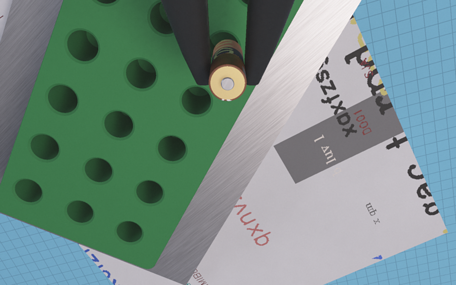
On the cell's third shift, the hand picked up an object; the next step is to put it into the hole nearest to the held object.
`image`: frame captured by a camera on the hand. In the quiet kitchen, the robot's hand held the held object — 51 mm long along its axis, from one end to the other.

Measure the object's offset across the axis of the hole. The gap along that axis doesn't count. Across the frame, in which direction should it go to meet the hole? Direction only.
left
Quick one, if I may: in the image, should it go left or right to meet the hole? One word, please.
left
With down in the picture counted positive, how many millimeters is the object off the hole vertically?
1.1 mm
